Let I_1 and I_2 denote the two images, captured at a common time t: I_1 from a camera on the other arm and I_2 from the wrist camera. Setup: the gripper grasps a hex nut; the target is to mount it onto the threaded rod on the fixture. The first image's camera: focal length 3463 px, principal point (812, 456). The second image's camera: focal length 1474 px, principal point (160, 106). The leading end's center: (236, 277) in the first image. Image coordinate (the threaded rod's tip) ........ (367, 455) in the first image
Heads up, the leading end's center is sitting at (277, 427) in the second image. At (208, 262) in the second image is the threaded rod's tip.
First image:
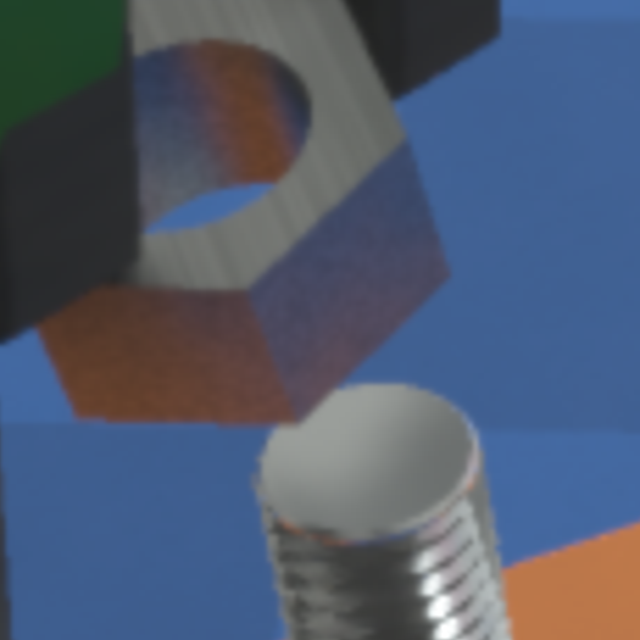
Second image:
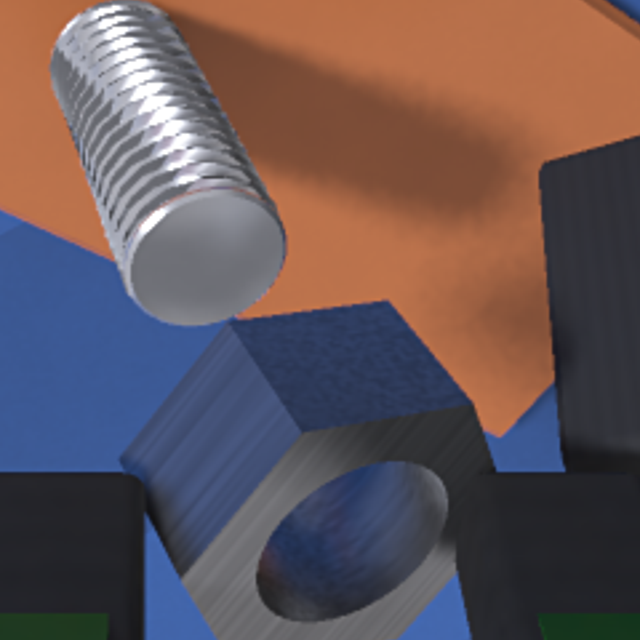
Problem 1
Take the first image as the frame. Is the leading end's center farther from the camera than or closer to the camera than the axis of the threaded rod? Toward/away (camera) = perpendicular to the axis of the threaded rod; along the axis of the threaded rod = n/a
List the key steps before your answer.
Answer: The first image: leading end at (236, 277), threaded rod at (367, 455)
The second image: leading end at (277, 427), threaded rod at (208, 262)
Let g be the gap along the axis, d the offset away from the first image's camera, and s the offset to the right in the first image
s ≈ -3.9 mm
In the first image it looks 8.2 mm out along the axis: 0.73 g + 0.69 d + 0.01 s = 8.2
In the second image it looks -0.2 mm across the axis (right is positive): -0.92 d - 0.39 s = -0.2
Solving: g = 9.5 mm, d = 1.9 mm
=> Farther
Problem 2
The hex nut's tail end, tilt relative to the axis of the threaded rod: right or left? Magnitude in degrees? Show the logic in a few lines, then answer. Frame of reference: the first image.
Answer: Leading end at (236, 277)
10 mm back along its center line: (171, 107)
If it were straight, that would be at (196, 86)
The difference has a component of 28.2 px left
At about 25.91 px/mm, that's 28.2 / 25.91 = 1.1 mm
Its tail end leans asin(1.1 / 10) = 6° that way, so its leading end points right
=> 6 deg left
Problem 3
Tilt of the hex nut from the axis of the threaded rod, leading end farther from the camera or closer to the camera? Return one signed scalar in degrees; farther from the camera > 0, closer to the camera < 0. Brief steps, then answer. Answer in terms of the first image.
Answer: Leading end at (236, 277)
10 mm back along its center line: (171, 107)
If it were straight, that would be at (196, 86)
The difference has a component of 14.3 px closer to the camera
At about 15.61 px/mm, that's 14.3 / 15.61 = 0.9 mm
Its tail end leans asin(0.9 / 10) = 5° that way, so its leading end points farther from the camera
=> +5
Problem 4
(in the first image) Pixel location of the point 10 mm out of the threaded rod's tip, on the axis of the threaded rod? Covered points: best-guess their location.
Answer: (334, 281)
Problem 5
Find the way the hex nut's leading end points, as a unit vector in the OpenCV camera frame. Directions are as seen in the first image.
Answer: [0.13, 0.62, 0.77]
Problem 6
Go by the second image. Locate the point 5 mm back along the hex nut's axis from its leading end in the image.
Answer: (320, 493)
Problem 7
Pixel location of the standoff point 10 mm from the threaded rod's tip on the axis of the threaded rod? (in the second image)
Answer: (259, 377)
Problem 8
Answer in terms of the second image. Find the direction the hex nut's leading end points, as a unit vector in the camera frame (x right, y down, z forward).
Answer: [-0.37, -0.50, 0.78]
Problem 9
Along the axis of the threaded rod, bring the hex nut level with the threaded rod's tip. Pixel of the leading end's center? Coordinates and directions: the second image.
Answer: (228, 315)
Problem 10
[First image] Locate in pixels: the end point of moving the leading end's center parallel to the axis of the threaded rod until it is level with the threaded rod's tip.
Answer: (271, 443)
